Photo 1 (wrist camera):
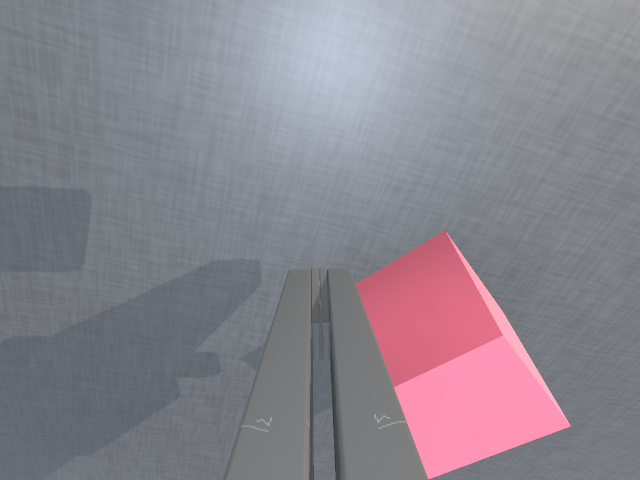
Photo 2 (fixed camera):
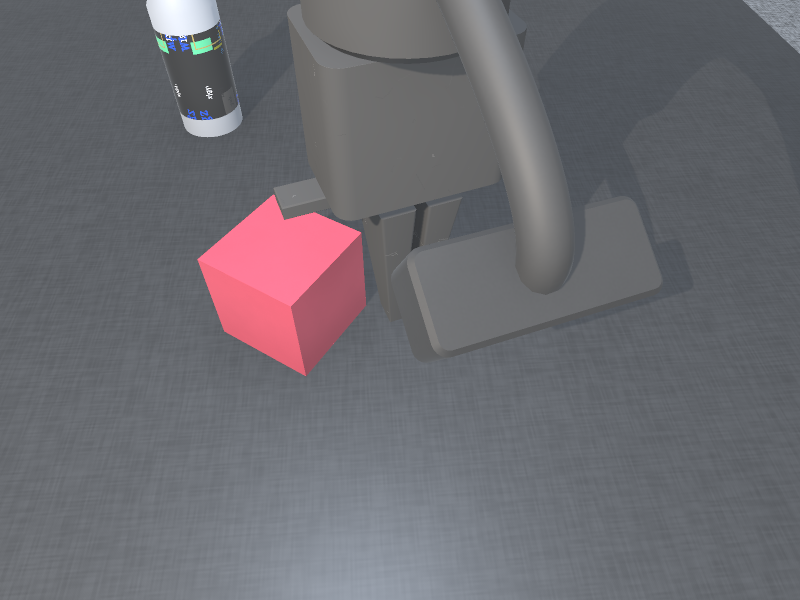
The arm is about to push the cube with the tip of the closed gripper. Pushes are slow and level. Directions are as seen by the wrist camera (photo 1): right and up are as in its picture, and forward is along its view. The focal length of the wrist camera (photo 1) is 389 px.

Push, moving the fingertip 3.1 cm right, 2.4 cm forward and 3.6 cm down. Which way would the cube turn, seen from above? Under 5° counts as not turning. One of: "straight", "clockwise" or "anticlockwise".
anticlockwise

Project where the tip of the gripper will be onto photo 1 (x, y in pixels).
[403, 373]
